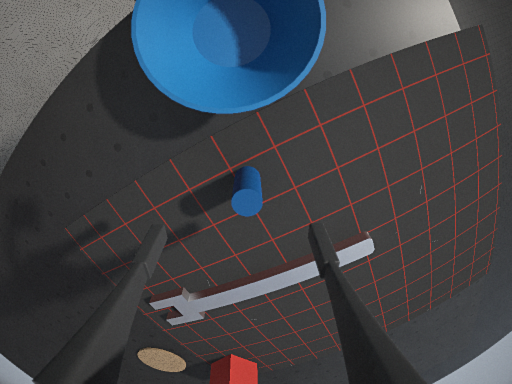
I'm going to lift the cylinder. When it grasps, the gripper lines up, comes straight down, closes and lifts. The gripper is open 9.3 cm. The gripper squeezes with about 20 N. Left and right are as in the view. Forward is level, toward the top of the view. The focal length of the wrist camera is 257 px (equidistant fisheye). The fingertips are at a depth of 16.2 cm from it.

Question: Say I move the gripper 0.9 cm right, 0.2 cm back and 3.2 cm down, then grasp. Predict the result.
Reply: The fingers miss it, and close on air.
